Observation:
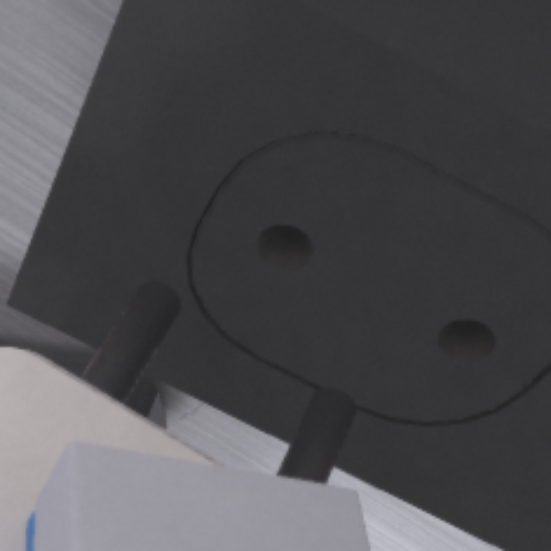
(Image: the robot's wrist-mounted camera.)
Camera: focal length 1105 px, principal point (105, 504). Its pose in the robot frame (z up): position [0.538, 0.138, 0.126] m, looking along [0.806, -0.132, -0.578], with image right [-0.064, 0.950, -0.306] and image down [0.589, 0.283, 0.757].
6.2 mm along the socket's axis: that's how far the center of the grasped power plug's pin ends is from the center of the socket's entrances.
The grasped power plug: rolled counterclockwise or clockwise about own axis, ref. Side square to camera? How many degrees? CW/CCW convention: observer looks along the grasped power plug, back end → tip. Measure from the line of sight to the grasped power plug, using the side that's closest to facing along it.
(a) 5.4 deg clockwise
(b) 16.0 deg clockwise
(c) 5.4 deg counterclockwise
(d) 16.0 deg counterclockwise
a

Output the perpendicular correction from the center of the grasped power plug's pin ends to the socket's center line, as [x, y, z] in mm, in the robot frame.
[-4.9, 9.8, 0.0]

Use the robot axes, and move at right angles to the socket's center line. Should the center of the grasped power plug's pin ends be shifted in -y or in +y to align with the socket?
+y

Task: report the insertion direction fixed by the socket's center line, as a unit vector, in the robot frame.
[0.00, 0.00, -1.00]

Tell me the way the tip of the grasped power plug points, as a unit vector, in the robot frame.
[0.00, 0.11, -0.99]

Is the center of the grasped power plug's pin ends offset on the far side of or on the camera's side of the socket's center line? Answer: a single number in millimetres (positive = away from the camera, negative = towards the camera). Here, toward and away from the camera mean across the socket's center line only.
+4.9

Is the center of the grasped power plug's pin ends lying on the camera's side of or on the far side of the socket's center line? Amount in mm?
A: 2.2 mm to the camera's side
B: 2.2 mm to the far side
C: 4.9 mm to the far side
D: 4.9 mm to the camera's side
C

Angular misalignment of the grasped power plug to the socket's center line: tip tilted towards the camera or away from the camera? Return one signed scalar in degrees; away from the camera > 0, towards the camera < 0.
+0.1

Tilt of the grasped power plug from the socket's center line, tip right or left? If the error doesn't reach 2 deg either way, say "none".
Right

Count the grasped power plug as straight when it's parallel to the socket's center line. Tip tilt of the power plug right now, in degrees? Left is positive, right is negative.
-6.5°

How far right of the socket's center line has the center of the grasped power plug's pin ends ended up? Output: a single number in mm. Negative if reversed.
-9.8

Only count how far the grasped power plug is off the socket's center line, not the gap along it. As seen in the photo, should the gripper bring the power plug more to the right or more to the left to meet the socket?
It should bring it more to the right.
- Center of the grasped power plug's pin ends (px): (248, 349)
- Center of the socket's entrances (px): (376, 294)
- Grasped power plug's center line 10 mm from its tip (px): (210, 422)
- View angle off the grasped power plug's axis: 45.4 deg
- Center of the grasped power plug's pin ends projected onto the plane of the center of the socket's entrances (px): (263, 306)
